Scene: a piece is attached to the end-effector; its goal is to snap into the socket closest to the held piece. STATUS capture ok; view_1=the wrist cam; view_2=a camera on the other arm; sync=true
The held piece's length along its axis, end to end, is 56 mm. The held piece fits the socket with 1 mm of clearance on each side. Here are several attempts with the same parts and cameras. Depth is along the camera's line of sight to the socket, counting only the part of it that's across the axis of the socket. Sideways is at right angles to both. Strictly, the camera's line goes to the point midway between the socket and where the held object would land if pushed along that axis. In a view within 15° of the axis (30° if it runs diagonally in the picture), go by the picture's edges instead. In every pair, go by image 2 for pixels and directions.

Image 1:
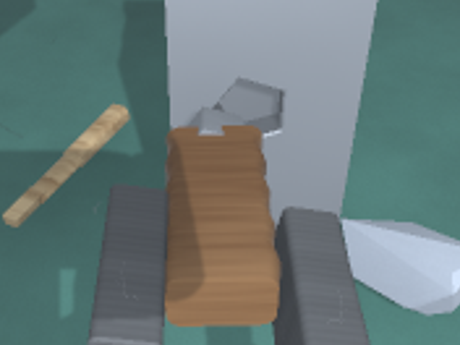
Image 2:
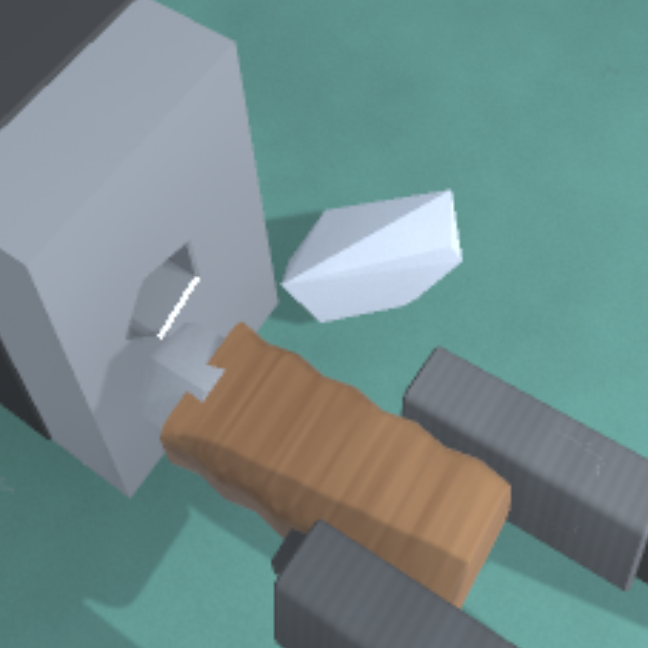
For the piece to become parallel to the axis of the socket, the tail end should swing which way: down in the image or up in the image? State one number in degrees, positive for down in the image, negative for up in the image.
2
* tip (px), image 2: (167, 365)

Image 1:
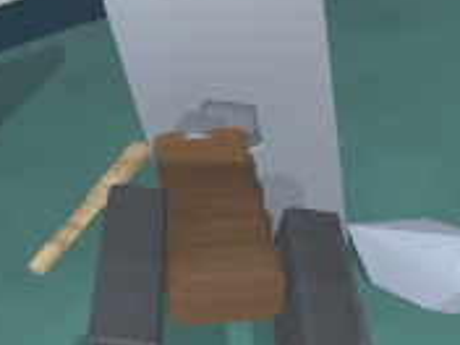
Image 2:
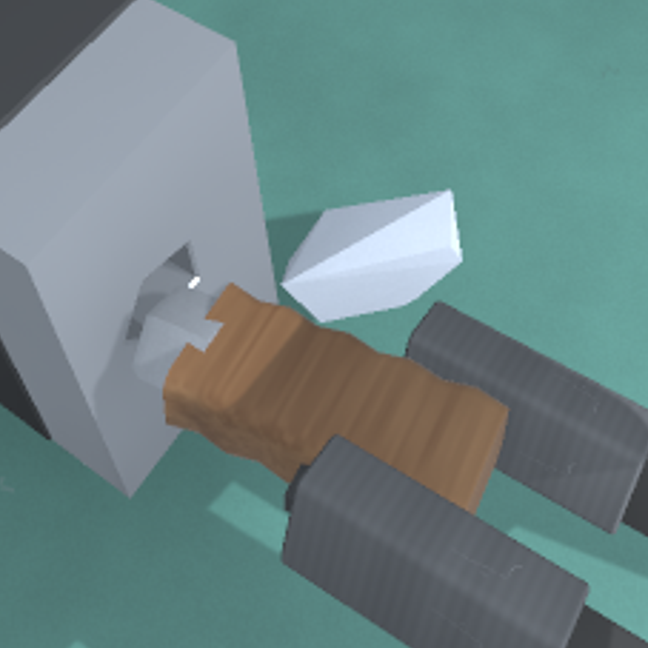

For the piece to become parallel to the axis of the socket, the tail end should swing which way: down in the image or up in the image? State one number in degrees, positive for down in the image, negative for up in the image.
8
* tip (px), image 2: (157, 332)

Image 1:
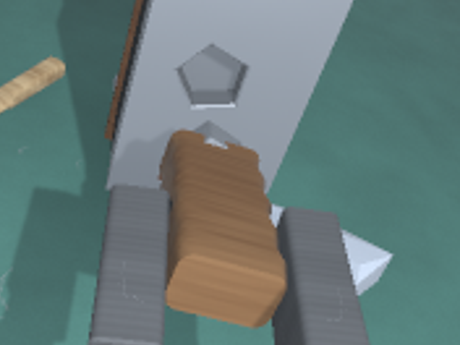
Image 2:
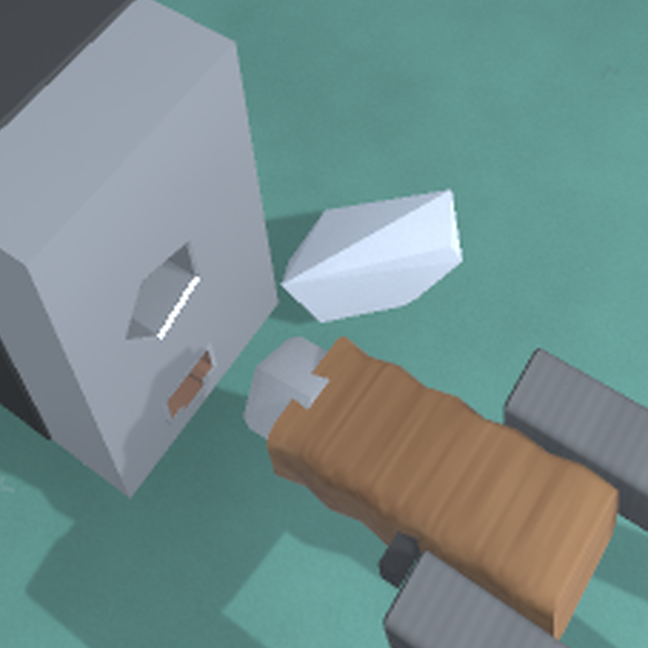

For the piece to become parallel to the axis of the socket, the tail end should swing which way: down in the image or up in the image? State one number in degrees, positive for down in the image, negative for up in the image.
3
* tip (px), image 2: (271, 381)

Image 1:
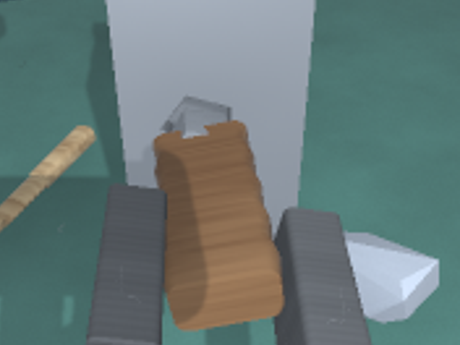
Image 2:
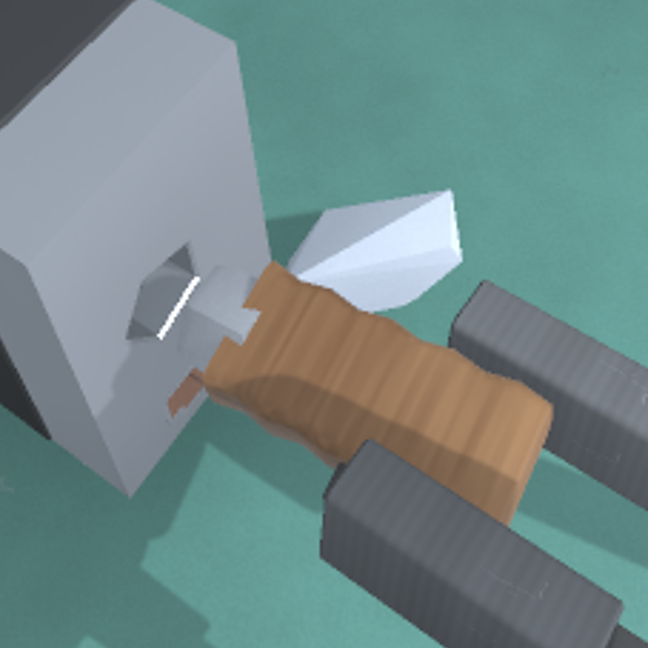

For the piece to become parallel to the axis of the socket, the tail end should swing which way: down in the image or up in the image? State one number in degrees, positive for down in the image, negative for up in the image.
4
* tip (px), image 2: (201, 308)
